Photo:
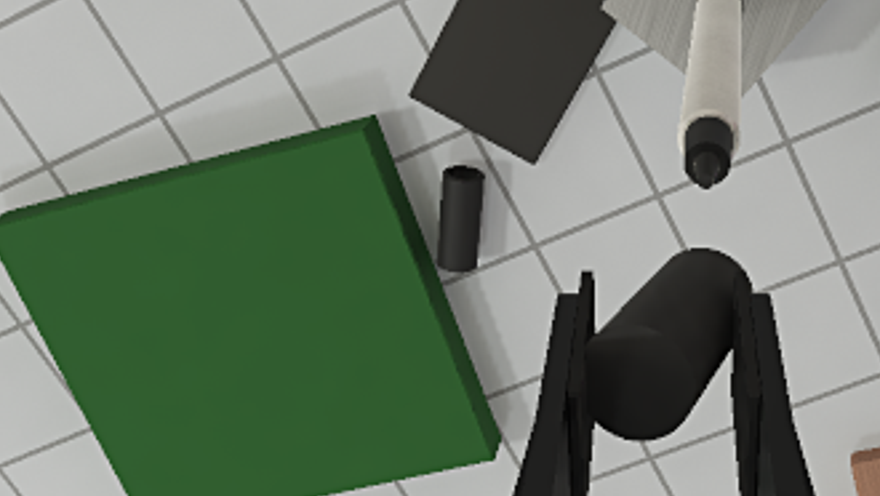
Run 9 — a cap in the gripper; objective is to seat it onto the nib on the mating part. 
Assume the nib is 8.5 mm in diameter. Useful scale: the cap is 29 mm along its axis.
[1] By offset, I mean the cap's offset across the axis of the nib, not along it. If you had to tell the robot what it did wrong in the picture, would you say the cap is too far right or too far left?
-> I'd say it's too far right.

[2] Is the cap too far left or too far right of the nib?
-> right

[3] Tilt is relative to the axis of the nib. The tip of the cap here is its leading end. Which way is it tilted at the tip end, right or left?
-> right

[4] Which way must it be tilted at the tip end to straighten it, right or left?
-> left

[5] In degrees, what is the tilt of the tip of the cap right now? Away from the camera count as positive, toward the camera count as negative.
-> +8°

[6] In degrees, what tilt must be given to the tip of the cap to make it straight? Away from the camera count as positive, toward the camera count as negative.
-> -8°

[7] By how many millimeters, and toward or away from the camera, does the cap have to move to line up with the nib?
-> 7 mm away from the camera.

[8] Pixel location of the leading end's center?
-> [704, 296]

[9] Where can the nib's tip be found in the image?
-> [705, 181]

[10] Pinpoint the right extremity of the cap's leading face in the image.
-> [754, 303]

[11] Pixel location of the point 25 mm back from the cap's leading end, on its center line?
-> [645, 369]

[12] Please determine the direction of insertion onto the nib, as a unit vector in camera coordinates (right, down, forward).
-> [0.06, -0.42, 0.91]

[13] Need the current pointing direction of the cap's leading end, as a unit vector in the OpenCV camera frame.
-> [0.26, -0.26, 0.93]

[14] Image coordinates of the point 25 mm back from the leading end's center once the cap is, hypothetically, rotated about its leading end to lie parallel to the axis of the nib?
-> [697, 408]

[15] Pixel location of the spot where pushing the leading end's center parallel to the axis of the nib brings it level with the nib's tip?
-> [714, 142]
